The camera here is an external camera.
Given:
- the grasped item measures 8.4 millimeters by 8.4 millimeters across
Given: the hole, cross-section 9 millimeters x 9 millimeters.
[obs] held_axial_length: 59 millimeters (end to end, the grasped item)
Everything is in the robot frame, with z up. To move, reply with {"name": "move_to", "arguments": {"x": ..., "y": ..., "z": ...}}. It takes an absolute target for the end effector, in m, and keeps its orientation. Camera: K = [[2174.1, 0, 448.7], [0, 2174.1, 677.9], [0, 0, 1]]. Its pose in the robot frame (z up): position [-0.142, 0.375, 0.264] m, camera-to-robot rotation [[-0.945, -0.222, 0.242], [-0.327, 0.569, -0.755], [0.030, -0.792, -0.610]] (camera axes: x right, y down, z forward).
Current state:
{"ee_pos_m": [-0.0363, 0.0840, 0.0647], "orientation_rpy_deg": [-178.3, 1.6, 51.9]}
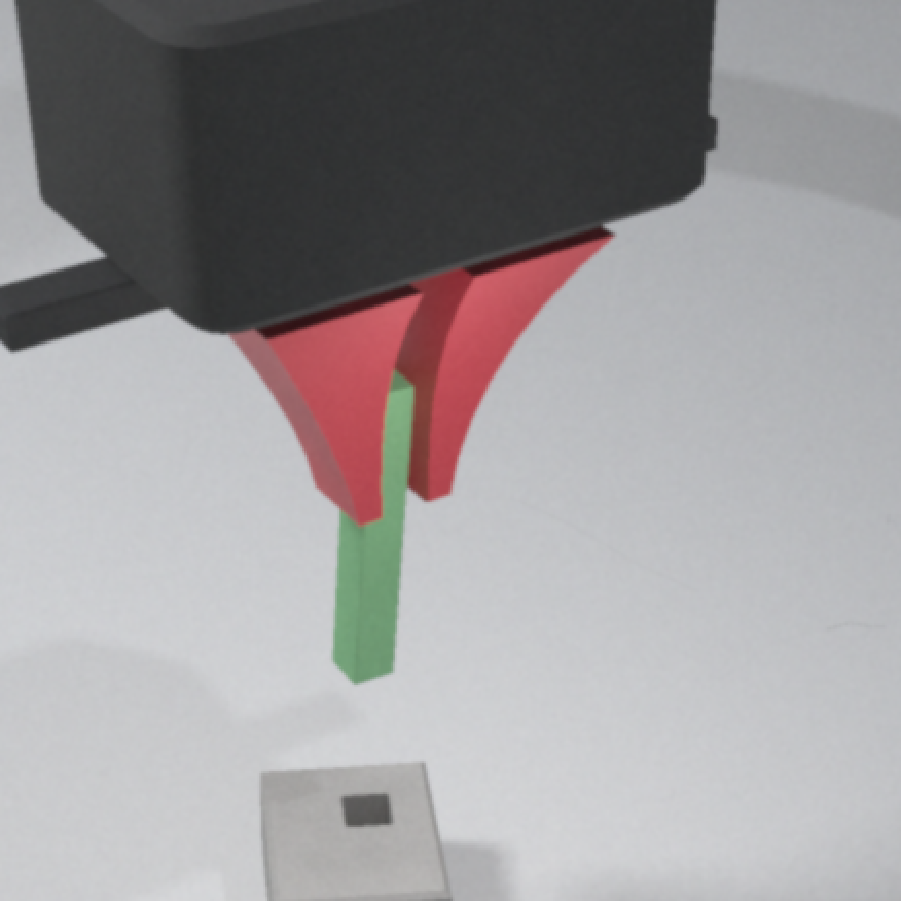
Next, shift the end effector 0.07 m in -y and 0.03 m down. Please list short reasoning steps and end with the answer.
Now at [-0.0363, 0.0840, 0.0647]
Move by [0.0000, -0.0700, -0.0300]
x: -0.0363 + 0.0000 = -0.0363
y: 0.0840 - 0.0700 = 0.0140
z: 0.0647 - 0.0300 = 0.0347
Final answer: {"name": "move_to", "arguments": {"x": -0.0363, "y": 0.0140, "z": 0.0347}}
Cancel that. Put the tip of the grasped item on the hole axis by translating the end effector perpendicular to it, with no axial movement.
{"name": "move_to", "arguments": {"x": -0.0383, "y": 0.0864, "z": 0.0647}}
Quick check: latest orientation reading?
[-178.3, 1.6, 51.9]
